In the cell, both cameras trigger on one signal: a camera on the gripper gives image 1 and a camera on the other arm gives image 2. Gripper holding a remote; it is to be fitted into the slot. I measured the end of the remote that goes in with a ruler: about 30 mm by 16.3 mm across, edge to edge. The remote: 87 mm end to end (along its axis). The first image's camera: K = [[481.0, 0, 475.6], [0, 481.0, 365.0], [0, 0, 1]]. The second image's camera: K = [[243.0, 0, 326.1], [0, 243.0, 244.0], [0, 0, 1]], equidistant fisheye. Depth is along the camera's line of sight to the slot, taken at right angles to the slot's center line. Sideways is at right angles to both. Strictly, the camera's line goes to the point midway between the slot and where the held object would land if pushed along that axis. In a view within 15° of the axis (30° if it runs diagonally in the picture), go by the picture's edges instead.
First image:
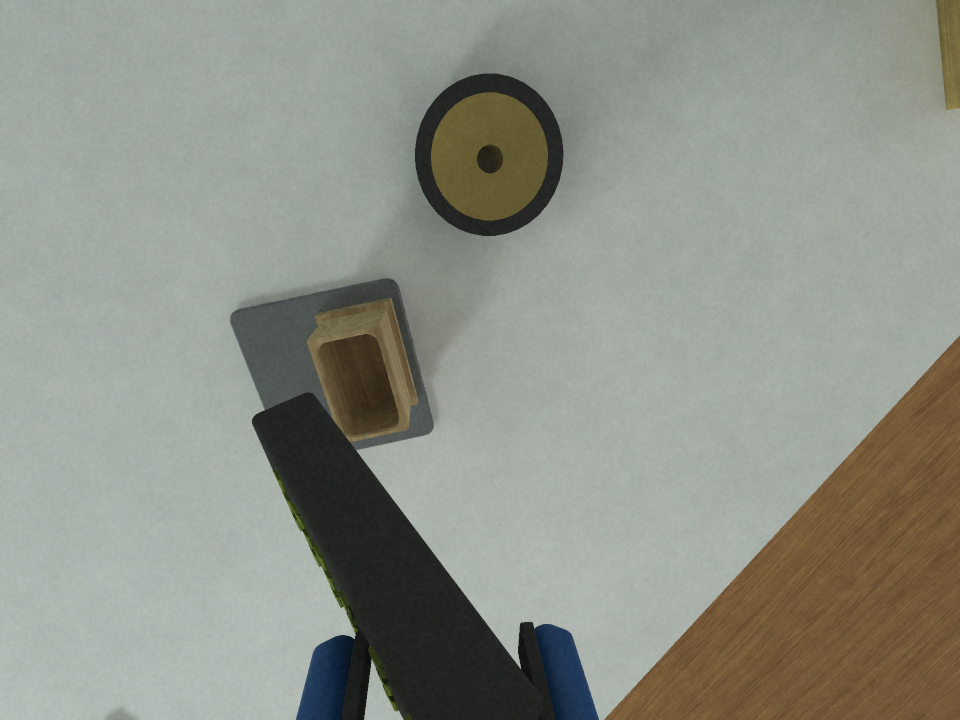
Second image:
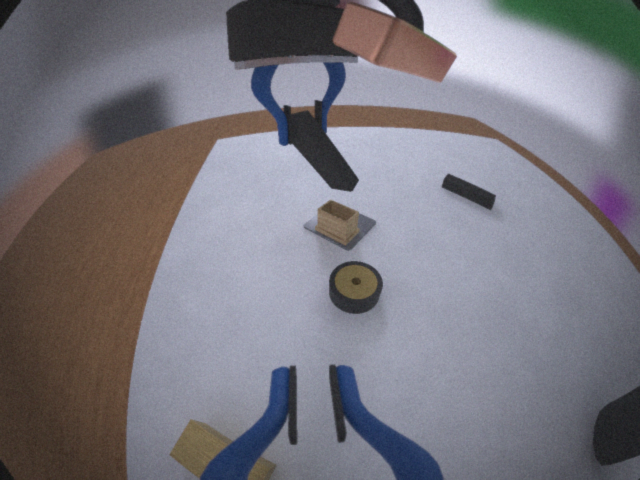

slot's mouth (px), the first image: [359, 387]
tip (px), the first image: [297, 444]
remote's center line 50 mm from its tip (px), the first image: [386, 585]
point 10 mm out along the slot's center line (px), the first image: [355, 400]
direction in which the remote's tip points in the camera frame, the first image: [-0.60, -0.47, 0.65]
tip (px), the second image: [344, 183]
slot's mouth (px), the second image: [338, 210]
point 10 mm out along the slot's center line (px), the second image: [338, 201]
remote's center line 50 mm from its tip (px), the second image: [316, 149]
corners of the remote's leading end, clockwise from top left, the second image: [337, 176], [359, 179], [352, 192], [329, 188]
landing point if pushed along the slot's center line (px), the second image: [343, 202]
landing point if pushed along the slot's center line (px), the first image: [316, 408]

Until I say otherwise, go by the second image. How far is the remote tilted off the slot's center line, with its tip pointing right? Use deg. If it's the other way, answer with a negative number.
31.2

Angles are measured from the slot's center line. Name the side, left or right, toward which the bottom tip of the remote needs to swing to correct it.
left

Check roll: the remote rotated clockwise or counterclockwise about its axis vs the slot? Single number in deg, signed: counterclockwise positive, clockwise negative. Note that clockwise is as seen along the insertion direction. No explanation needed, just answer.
-2.5

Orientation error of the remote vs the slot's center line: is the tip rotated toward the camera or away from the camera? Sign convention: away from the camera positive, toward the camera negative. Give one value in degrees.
16.1

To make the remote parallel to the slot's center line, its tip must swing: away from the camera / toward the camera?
toward

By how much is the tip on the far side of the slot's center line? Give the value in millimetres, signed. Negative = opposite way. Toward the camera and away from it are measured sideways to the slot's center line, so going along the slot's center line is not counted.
14.8

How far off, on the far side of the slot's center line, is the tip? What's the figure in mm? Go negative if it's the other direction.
14.8

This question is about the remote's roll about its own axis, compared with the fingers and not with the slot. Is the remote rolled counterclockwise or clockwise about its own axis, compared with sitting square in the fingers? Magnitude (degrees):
counterclockwise, 6.1°
